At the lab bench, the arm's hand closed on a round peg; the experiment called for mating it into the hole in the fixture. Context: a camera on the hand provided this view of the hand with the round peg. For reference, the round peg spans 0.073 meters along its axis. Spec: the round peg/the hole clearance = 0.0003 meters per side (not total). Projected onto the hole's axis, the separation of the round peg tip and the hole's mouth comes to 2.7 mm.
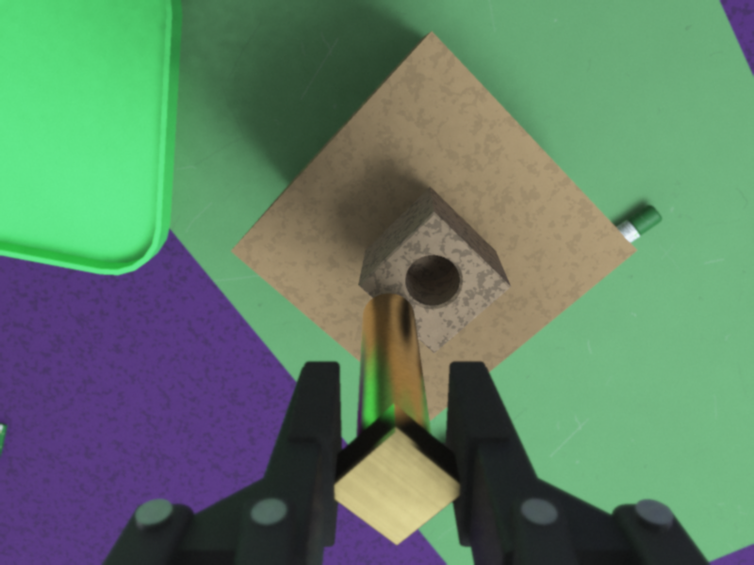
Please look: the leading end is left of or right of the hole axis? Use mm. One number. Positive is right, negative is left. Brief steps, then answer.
Leading end at (388, 317), hole at (432, 281)
Gap along the axis ≈ 2.7 mm
Pushed straight in, it lands at (388, 313)
Its miss has a component of 43.8 px left
Scale that way ≈ 3.46 px/mm
Offset = 43.8 / 3.46 = 12.7 mm
=> -12.7
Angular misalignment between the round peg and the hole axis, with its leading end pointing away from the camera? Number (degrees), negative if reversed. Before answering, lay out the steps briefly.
If it were straight, the round peg would be seen about 25° from end-on
It's seen about 25° from end-on
Its tail end leans 25 - 25 = 0°
=> 0
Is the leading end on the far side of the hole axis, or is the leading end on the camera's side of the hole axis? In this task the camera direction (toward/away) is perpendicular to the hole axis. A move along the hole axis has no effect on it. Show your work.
Leading end at (388, 317), hole at (432, 281)
Gap along the axis ≈ 2.7 mm
Pushed straight in, it lands at (388, 313)
Its miss has a component of 31.6 px away from the camera
Scale that way ≈ 3.18 px/mm
Offset = 31.6 / 3.18 = 9.9 mm
=> far side
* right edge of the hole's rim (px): (460, 281)
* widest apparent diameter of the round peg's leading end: 52 px
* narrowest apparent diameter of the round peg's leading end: 47 px
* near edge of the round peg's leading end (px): (388, 293)
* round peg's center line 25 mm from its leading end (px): (390, 359)
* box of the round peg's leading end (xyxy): [362, 293, 414, 340]
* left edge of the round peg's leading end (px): (362, 318)
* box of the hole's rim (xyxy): [405, 256, 459, 306]
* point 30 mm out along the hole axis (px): (437, 327)
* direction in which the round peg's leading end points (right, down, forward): [0.00, -0.37, 0.93]
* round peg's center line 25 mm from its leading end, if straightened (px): (385, 359)
